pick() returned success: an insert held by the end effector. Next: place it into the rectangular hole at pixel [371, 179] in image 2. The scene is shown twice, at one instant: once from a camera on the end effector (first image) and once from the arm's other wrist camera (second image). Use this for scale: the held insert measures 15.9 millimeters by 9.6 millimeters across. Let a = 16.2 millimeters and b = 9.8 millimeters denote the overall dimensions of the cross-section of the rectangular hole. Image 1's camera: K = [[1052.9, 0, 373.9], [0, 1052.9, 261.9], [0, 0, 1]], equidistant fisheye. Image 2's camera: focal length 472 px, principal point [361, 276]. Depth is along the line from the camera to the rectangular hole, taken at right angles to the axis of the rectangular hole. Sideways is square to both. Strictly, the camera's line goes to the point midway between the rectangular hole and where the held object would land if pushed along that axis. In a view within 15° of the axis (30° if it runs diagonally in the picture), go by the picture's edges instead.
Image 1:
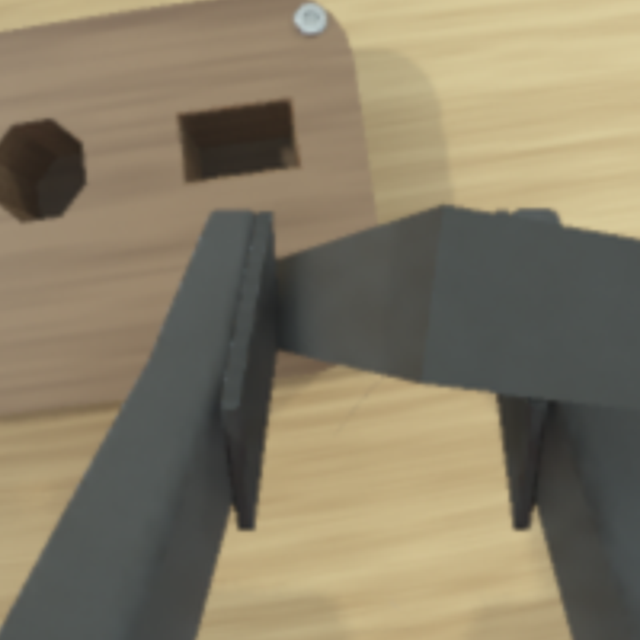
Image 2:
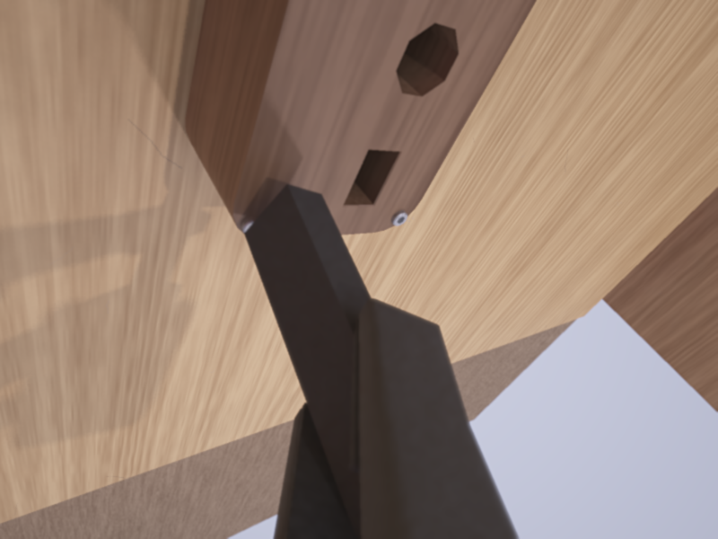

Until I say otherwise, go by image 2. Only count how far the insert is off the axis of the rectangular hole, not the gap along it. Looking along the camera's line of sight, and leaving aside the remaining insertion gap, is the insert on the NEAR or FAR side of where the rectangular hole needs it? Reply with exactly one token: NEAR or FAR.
NEAR

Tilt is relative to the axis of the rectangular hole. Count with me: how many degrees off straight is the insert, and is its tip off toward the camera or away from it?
5 degrees, toward the camera.

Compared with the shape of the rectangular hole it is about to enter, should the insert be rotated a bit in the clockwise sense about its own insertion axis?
No

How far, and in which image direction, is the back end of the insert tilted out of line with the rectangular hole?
9° to the left

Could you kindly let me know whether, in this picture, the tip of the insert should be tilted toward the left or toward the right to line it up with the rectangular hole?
The tip should be tilted toward the left.

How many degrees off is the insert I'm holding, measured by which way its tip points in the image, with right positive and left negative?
9°

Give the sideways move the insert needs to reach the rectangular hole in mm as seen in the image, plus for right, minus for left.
+21 mm

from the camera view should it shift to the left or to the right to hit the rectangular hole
to the right

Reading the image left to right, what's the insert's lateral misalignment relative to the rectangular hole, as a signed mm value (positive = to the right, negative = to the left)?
-21 mm

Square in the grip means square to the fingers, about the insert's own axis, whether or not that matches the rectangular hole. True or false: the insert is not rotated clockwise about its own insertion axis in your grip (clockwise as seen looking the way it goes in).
False

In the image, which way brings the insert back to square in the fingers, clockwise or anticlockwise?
anticlockwise

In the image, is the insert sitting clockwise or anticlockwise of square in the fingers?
clockwise
